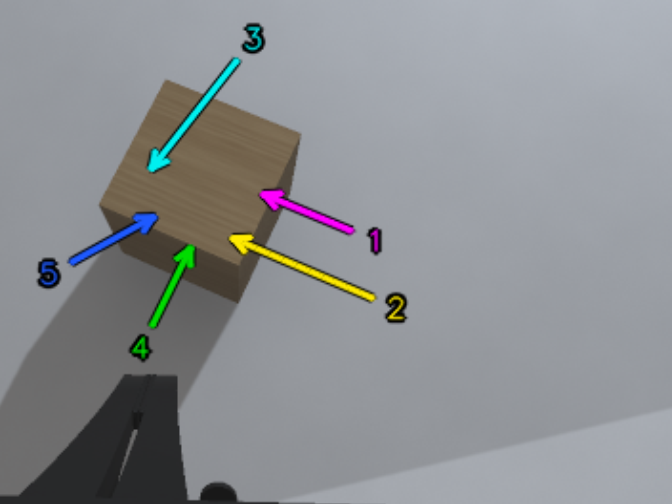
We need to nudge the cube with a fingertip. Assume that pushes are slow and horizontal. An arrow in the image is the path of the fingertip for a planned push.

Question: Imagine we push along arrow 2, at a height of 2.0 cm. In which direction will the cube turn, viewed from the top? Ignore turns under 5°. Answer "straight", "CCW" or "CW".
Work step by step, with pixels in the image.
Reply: The push goes from (372, 297) to (233, 238).
In the image, it goes mostly left.
The center of mass is at (204, 198).
The push's line passes below the center of mass.
Pushing left, below the center of mass, turns it clockwise.
Answer: CW
